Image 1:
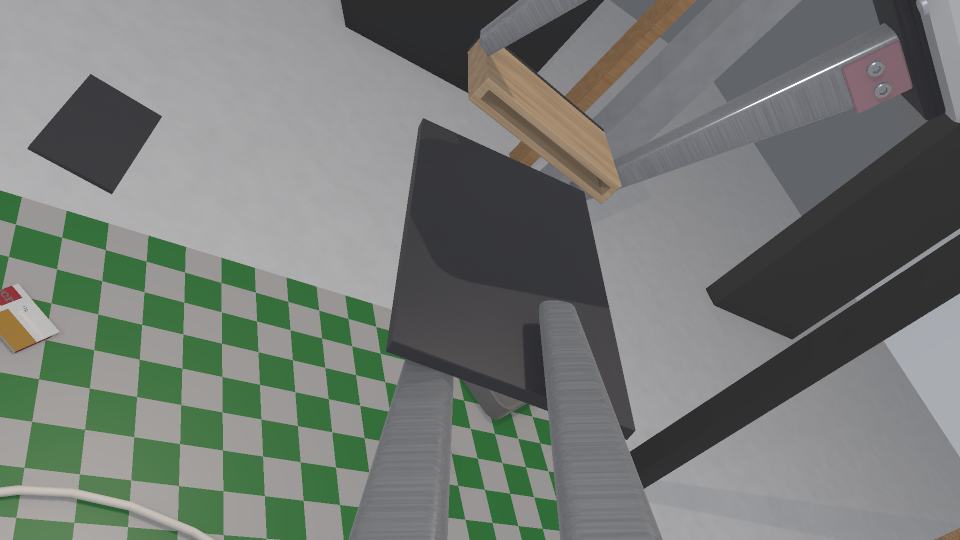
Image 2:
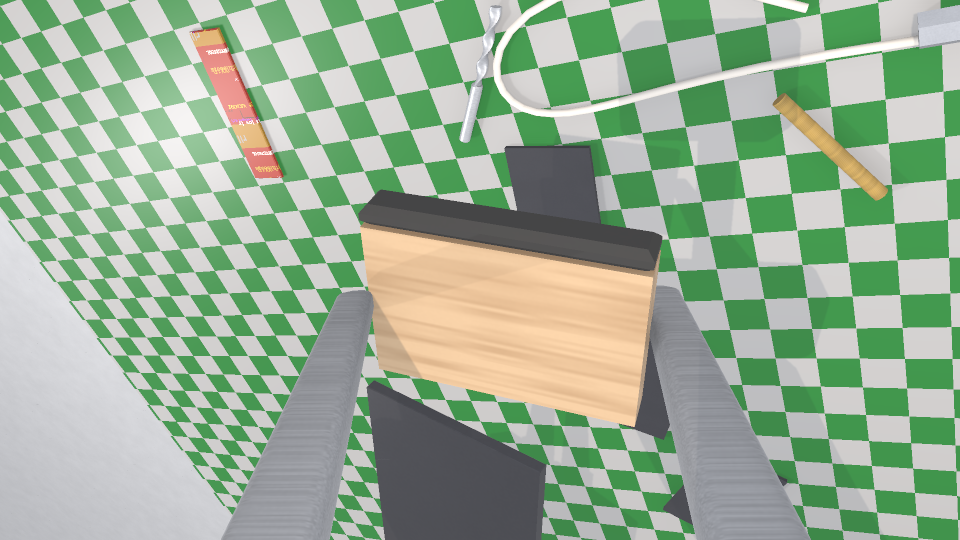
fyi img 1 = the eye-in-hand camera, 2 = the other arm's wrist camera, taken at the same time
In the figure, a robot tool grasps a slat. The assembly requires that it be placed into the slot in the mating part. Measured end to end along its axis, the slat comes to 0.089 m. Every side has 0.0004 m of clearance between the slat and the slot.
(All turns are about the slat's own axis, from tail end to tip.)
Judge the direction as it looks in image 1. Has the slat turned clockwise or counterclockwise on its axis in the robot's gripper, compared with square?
Clockwise
